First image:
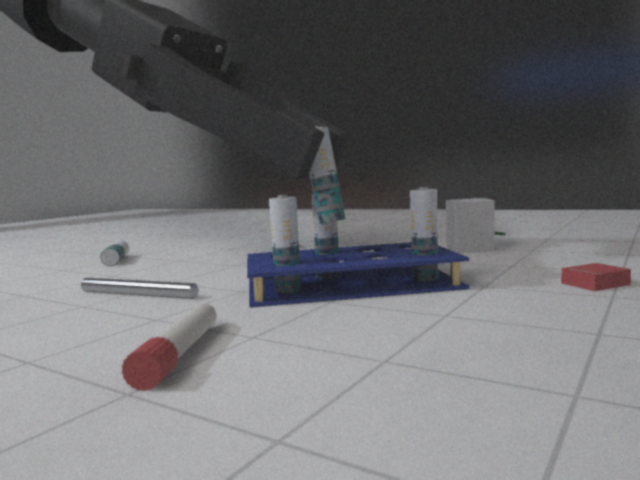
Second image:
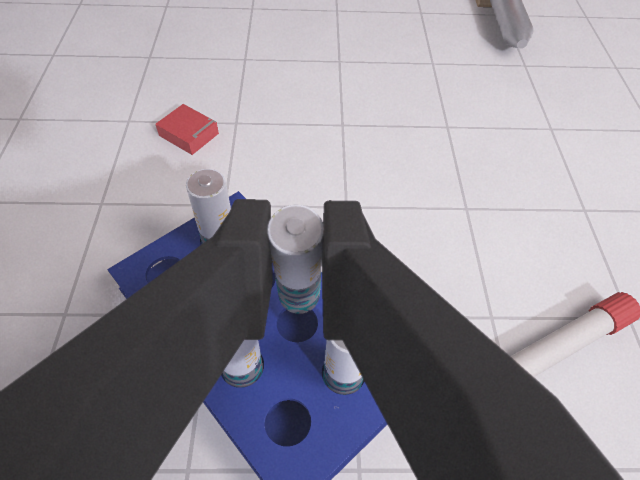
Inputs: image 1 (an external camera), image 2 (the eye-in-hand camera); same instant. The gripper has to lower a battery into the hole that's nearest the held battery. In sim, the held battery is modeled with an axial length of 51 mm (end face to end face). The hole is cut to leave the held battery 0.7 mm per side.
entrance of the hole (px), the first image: (333, 259)
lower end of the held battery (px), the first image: (332, 222)
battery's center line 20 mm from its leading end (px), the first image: (325, 185)
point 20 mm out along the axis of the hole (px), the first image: (332, 223)
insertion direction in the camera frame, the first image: [0.05, 0.99, 0.14]
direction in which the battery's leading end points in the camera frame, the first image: [0.19, 0.98, 0.03]
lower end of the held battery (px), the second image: (299, 293)
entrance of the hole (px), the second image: (297, 322)
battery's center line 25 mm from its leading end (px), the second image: (297, 266)
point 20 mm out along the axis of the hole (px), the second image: (296, 297)
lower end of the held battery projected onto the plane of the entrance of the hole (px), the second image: (299, 320)
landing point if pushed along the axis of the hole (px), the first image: (334, 260)
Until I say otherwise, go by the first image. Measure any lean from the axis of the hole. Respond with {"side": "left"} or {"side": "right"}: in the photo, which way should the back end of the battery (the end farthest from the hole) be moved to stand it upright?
{"side": "right"}
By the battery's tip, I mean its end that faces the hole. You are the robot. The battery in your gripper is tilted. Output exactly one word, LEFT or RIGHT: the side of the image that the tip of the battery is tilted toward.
RIGHT
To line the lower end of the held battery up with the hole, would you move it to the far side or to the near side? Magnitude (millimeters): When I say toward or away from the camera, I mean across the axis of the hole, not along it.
1.2 mm to the far side
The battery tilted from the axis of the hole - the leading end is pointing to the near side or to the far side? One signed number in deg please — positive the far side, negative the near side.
-6
